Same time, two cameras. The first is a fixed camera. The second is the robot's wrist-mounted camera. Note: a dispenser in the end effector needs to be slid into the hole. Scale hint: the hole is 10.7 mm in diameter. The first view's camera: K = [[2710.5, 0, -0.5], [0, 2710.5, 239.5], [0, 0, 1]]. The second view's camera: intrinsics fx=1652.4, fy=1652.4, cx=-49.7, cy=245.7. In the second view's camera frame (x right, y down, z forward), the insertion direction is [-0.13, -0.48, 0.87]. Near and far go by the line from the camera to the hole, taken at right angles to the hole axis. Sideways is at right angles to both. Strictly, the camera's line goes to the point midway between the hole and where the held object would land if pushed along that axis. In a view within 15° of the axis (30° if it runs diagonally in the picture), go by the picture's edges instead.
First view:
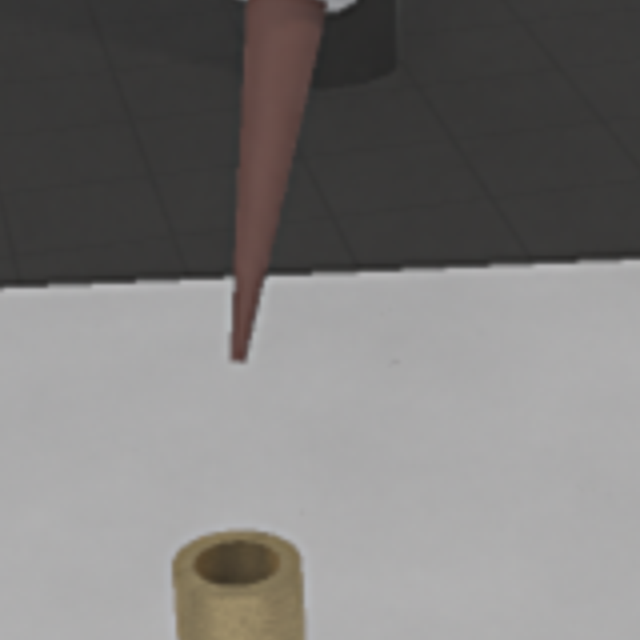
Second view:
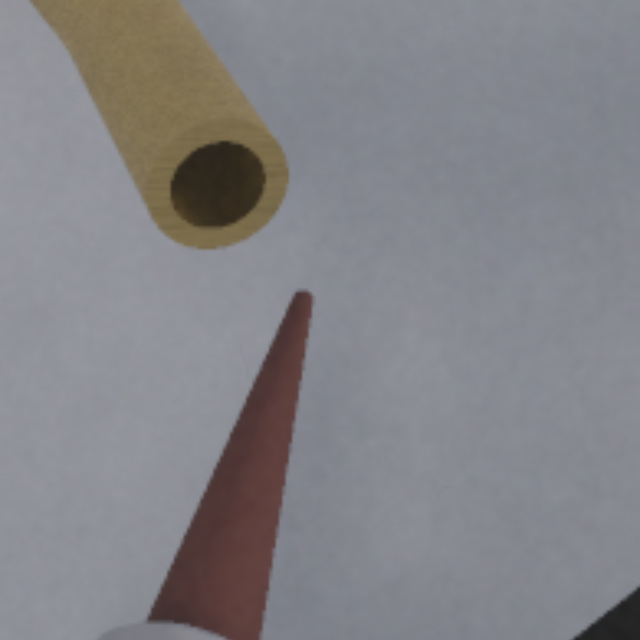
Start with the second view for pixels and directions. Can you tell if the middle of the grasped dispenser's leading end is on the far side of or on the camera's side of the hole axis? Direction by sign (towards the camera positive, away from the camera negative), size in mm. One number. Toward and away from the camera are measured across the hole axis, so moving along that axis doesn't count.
2
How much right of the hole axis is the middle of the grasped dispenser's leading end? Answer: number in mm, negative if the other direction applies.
2
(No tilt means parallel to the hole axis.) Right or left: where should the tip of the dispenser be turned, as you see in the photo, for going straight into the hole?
left
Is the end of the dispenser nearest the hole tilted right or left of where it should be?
right
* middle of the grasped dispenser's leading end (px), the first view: (237, 362)
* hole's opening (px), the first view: (236, 563)
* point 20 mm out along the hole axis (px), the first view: (227, 418)
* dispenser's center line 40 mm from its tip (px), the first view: (284, 24)
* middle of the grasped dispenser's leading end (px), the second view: (303, 297)
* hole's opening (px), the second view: (217, 185)
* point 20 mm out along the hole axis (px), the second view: (272, 277)
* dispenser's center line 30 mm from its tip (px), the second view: (229, 545)
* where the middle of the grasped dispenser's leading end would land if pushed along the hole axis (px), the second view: (220, 163)
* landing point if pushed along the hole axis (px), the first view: (251, 571)
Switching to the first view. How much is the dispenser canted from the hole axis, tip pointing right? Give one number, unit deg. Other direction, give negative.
-12
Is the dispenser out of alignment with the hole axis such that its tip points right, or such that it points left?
left
